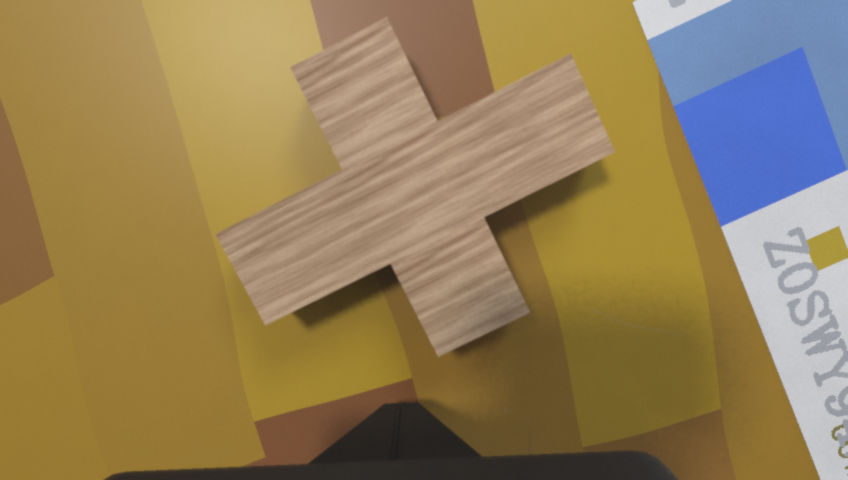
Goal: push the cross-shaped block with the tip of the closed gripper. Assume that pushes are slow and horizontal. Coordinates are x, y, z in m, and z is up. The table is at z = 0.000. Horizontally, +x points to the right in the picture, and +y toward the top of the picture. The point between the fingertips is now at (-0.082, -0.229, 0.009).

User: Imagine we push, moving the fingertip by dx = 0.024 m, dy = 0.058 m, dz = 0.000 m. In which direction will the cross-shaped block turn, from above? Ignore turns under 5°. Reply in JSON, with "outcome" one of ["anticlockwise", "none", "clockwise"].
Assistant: {"outcome": "anticlockwise"}
